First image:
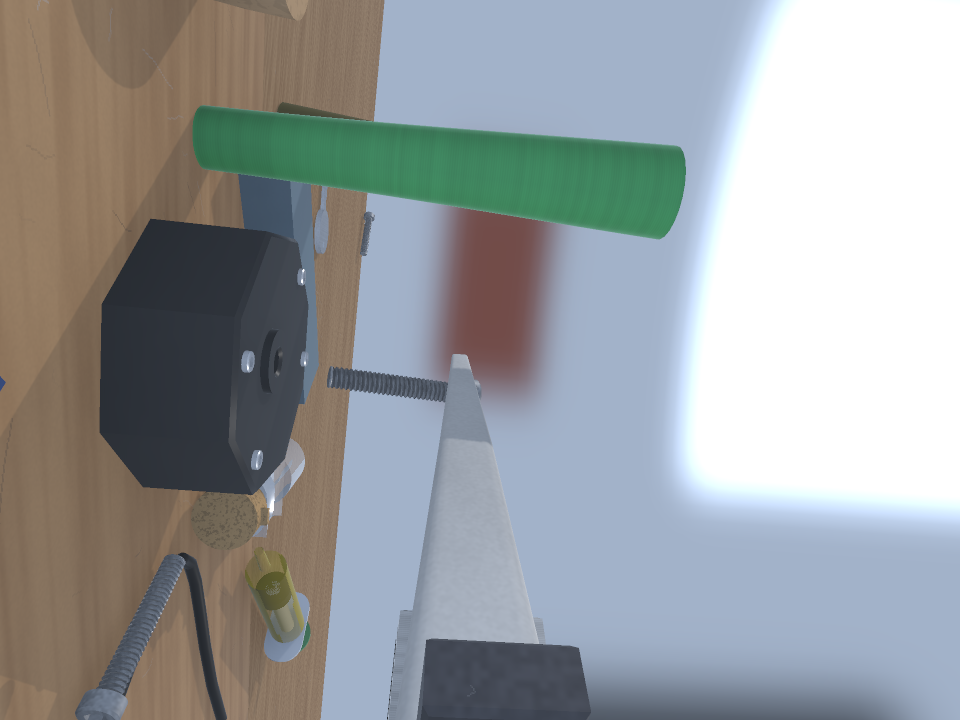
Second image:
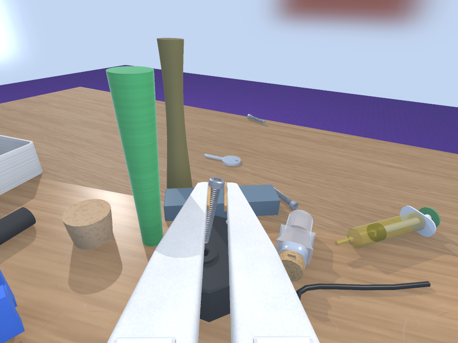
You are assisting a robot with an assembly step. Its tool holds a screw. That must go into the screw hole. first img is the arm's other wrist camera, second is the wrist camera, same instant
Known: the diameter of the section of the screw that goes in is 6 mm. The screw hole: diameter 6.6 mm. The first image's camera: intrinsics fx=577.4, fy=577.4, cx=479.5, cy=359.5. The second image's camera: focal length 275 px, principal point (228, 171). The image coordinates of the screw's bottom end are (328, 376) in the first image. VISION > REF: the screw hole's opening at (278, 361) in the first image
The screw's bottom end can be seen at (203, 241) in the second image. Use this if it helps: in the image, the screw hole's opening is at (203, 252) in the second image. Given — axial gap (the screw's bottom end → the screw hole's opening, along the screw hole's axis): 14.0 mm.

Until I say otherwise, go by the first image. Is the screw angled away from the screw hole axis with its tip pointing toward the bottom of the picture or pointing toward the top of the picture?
up
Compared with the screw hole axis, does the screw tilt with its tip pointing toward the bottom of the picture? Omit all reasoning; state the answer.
no
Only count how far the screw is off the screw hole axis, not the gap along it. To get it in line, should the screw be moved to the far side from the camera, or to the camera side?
To the far side from the camera, 3.6 mm.
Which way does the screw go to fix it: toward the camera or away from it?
Away from the camera, 3.6 mm.
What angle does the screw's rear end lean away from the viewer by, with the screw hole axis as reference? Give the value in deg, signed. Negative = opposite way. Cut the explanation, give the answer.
17
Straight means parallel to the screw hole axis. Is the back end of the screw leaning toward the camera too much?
No
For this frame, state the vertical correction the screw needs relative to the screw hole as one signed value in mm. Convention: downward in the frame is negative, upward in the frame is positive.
+2.7 mm
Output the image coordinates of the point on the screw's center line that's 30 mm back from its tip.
(438, 391)
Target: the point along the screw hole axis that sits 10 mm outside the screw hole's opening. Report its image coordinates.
(316, 365)
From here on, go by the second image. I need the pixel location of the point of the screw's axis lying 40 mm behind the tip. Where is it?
(217, 181)
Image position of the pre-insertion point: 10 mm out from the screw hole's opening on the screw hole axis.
(203, 240)
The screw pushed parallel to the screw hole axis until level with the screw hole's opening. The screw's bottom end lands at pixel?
(204, 257)
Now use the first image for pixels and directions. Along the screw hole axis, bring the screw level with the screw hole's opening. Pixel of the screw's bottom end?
(273, 371)
